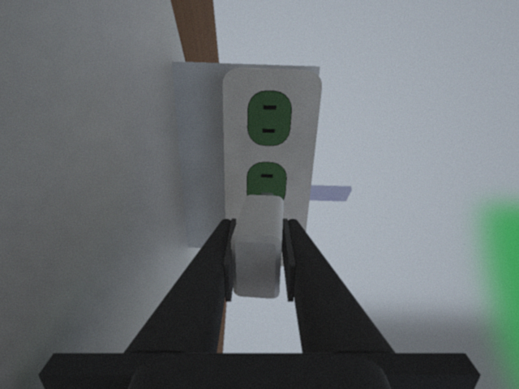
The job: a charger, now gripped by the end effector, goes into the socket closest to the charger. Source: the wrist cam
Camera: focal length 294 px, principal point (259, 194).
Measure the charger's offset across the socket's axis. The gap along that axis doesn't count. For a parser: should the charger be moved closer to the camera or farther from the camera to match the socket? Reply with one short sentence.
It should be moved closer to the camera.
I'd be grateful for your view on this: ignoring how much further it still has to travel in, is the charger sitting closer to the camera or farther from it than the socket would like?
farther
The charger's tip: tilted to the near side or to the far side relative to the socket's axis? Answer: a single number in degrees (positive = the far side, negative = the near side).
0
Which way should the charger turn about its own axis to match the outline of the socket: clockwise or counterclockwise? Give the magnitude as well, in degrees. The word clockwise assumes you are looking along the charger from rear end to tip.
Clockwise, 2°
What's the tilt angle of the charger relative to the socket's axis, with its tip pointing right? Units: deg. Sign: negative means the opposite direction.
6
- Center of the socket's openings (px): (266, 185)
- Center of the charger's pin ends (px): (266, 204)
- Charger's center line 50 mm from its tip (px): (257, 259)
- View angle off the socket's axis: 23°
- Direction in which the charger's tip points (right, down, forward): [0.10, -0.41, 0.91]
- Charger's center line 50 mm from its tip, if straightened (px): (269, 260)
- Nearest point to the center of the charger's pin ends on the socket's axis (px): (267, 199)
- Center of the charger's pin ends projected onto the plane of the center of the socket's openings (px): (266, 189)
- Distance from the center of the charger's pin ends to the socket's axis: 2.7 mm
